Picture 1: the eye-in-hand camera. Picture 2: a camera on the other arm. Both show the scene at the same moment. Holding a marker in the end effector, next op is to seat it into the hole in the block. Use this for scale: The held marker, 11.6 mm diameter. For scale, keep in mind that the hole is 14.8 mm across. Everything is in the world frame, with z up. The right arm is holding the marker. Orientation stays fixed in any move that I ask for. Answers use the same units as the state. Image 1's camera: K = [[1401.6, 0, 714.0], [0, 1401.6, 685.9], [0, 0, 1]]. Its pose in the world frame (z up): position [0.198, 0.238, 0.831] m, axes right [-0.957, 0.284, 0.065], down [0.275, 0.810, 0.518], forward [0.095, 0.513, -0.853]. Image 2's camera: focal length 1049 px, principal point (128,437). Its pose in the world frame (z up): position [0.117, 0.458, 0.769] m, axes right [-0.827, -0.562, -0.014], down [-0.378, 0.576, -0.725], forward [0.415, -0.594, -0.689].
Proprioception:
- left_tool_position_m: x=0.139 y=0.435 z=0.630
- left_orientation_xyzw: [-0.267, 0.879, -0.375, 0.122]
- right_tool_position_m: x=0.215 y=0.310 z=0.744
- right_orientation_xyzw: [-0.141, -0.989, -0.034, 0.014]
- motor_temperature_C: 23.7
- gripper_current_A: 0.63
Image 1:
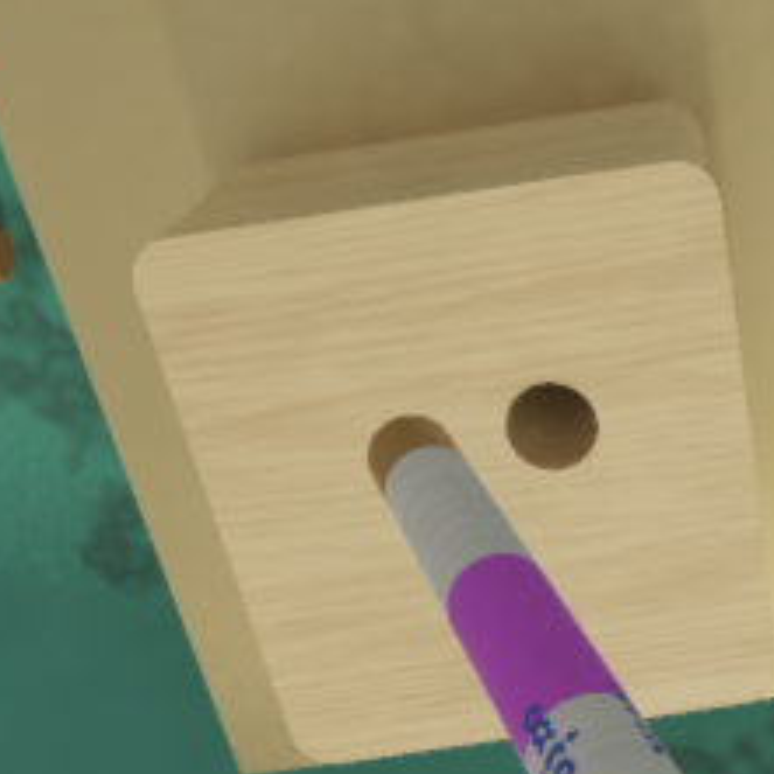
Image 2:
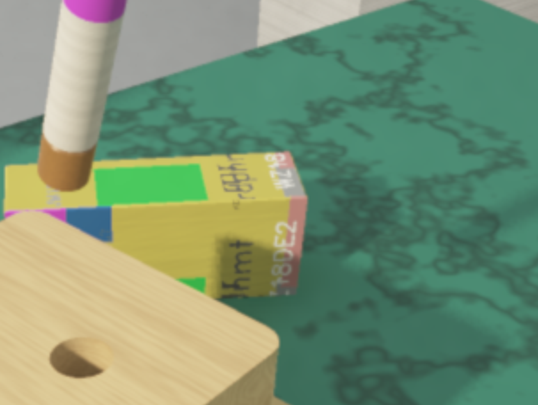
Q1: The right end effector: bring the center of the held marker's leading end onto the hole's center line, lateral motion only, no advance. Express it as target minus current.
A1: x=-0.014 y=0.015 z=0.000
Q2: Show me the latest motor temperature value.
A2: 23.7 C
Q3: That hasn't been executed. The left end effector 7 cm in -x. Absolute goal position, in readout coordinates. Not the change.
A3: x=0.069 y=0.435 z=0.630
